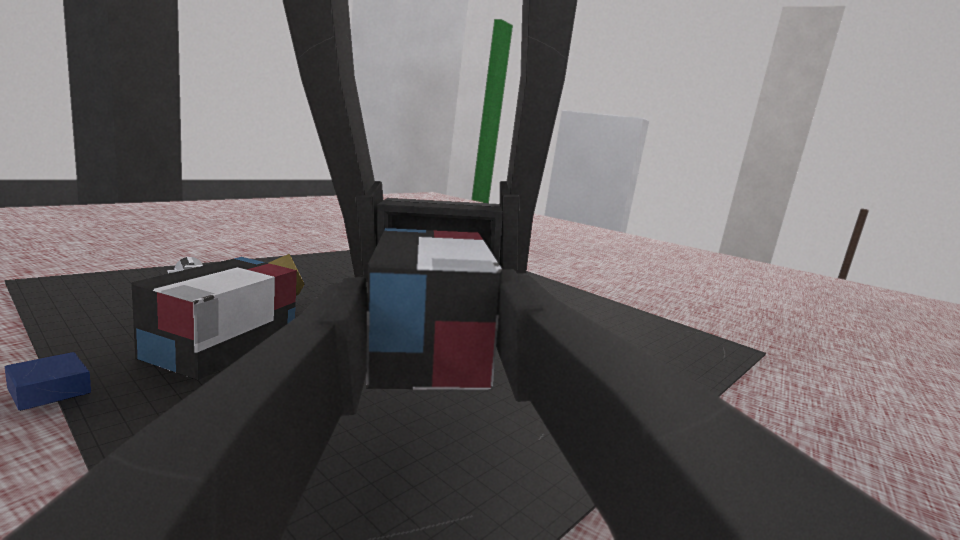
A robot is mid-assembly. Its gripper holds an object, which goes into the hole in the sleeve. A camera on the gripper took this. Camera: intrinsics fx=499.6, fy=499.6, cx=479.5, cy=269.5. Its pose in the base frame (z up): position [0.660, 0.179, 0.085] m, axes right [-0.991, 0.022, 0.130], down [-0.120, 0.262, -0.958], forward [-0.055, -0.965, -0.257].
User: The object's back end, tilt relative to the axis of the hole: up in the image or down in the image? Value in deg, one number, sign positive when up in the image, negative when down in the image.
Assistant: 1
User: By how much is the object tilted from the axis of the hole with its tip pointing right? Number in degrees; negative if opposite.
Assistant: -5
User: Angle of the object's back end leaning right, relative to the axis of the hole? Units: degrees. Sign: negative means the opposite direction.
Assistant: 5
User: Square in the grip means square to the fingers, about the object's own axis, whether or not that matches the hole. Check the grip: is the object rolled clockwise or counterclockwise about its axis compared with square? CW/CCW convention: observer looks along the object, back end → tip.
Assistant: clockwise
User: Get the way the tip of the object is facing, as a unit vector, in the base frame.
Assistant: [0.08, -1.00, -0.04]
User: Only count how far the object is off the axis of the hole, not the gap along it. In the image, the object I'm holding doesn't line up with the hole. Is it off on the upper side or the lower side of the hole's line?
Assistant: lower
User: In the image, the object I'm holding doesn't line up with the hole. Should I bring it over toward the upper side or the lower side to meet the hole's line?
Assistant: upper
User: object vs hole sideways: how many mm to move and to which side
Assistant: 2.8 mm, right
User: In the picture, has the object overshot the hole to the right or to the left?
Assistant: It has overshot to the left.
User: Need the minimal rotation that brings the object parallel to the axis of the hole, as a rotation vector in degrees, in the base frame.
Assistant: [-1, 0, -5]
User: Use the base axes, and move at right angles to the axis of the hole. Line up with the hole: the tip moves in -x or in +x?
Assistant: -x
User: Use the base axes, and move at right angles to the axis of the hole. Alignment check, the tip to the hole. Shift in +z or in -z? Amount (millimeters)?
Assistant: +z, 1.8 mm
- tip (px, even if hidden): [430, 275]
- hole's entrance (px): [438, 268]
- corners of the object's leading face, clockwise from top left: [387, 229], [476, 234], [470, 317], [385, 315]
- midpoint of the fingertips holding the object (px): [432, 311]
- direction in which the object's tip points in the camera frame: [-0.11, -0.24, 0.97]
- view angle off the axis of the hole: 15°
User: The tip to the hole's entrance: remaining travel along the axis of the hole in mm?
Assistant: Can't tell exactly from nearly end-on: about 0 to 12 mm. A side view would help.
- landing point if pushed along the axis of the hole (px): [431, 272]
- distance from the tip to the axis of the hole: 3.1 mm
